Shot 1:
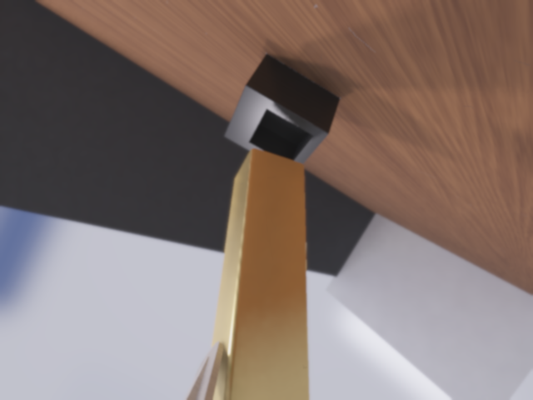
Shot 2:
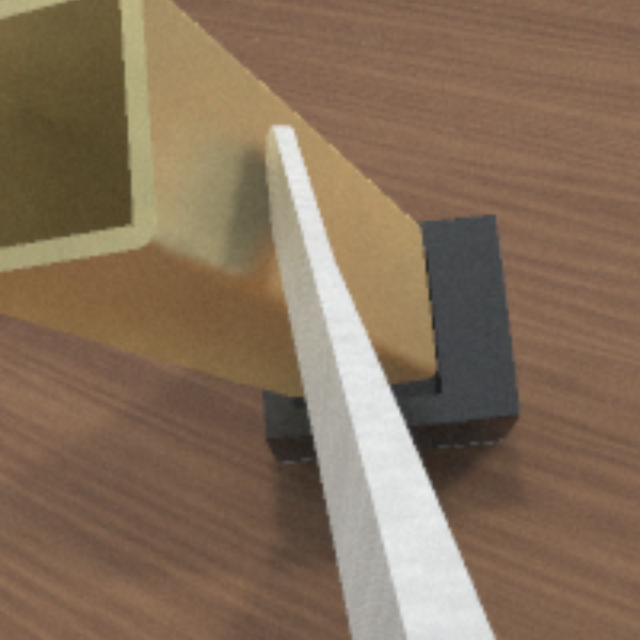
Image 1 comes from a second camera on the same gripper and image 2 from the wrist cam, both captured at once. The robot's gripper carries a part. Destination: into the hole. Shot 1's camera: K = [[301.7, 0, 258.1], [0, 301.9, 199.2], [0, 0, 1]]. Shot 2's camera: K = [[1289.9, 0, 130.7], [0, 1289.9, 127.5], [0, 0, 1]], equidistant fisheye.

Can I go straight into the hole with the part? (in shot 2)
Not yet. Swing the part's rear end 15 degrees right and 4 degrees up in the image, pivoting on its leading end. Shift the part 1.8 mm right and 3.5 mm up in the image. Then push it straight in.
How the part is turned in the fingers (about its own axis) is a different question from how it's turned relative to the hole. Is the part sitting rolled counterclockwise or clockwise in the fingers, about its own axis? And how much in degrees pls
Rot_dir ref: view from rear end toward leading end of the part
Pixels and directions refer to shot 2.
1 degree counterclockwise
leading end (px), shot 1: (268, 173)
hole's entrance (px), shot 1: (279, 139)
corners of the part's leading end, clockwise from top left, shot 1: (252, 147), (305, 164), (281, 194), (233, 180)
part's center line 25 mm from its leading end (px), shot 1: (265, 211)
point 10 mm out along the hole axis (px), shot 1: (274, 149)
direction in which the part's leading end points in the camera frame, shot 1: [0.07, -0.82, 0.56]
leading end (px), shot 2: (352, 310)
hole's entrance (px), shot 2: (361, 328)
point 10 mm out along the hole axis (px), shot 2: (361, 317)
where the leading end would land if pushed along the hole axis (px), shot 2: (354, 345)
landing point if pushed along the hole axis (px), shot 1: (284, 137)
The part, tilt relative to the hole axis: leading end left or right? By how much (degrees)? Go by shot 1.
16 degrees left
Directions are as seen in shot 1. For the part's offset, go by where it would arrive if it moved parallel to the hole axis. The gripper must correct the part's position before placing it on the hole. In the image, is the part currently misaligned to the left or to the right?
To the right
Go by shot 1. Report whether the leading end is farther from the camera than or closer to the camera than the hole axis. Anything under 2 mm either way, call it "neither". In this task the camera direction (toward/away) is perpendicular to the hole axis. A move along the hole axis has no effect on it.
closer
